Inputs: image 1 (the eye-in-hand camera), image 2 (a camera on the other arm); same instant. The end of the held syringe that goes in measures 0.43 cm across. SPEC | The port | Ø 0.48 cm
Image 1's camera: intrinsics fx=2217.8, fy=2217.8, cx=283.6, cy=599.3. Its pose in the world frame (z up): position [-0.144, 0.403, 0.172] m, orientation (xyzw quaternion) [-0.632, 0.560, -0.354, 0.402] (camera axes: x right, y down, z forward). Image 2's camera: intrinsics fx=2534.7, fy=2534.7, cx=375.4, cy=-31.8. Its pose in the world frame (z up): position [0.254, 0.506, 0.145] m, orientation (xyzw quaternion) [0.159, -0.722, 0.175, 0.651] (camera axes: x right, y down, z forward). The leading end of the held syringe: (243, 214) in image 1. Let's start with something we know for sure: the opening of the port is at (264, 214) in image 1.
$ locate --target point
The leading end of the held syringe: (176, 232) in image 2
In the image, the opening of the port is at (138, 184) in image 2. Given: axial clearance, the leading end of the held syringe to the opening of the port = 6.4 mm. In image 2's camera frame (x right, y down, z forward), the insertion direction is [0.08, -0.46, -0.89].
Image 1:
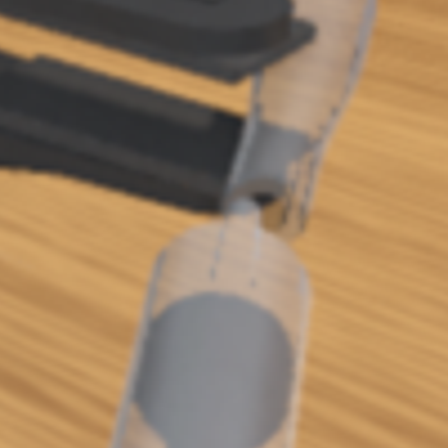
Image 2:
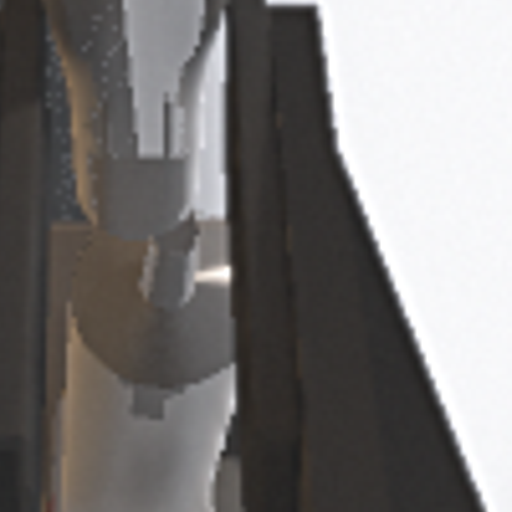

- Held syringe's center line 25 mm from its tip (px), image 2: (161, 325)
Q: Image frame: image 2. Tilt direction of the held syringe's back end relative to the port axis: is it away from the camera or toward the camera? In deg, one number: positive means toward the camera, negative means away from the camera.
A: -3
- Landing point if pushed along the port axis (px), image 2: (177, 201)
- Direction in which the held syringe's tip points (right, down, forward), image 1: [0.07, -0.62, 0.78]
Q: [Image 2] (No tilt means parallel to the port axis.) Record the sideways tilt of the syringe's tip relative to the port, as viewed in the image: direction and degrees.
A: Right, 2°
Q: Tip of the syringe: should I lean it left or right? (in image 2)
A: Left.
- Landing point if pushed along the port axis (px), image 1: (251, 187)
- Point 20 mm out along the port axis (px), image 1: (238, 304)
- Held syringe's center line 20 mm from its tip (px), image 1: (225, 316)
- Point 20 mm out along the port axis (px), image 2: (139, 278)
